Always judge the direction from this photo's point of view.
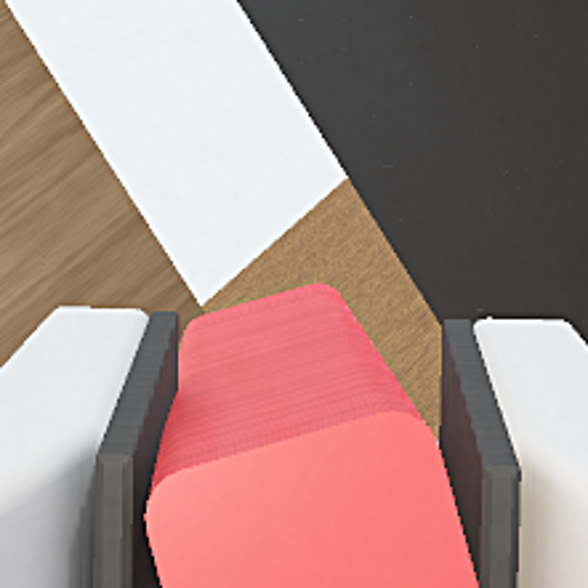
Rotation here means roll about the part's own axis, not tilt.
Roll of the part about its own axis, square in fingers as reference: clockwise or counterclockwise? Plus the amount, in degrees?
17.0 deg counterclockwise
